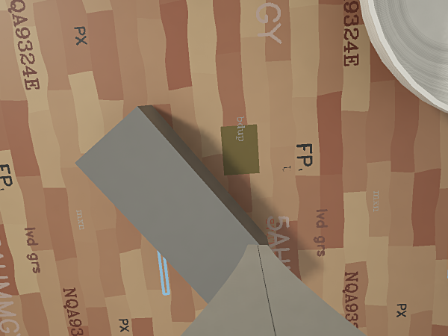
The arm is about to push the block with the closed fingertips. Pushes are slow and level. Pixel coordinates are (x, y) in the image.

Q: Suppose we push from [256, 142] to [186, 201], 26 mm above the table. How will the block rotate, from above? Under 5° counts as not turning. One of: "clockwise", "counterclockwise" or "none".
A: none
